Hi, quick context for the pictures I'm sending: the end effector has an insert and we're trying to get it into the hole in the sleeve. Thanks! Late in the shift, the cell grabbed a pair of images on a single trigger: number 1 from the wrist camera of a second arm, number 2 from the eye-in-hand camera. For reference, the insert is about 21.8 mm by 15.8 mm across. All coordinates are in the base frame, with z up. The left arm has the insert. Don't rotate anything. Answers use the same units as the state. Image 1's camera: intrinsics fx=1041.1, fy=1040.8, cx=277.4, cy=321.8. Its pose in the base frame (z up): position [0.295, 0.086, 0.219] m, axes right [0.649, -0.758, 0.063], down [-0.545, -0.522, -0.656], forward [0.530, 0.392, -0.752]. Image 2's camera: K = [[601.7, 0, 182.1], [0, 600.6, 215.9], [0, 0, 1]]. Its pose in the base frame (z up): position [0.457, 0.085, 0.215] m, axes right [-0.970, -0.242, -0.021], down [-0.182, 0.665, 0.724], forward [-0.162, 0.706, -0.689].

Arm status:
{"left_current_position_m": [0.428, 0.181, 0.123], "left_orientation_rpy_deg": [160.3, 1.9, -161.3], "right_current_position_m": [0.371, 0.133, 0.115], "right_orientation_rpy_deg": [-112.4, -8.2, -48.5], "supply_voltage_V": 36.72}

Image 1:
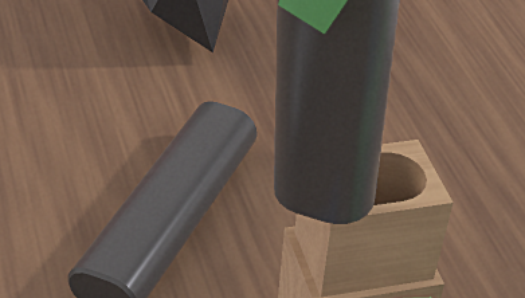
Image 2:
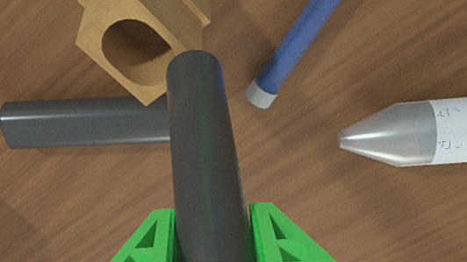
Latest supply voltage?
36.72 V
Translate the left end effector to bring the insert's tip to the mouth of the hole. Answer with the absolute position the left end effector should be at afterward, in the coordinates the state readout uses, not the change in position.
[0.445, 0.179, 0.119]
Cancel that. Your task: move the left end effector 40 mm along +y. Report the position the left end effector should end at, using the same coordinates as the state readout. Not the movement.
[0.428, 0.221, 0.123]
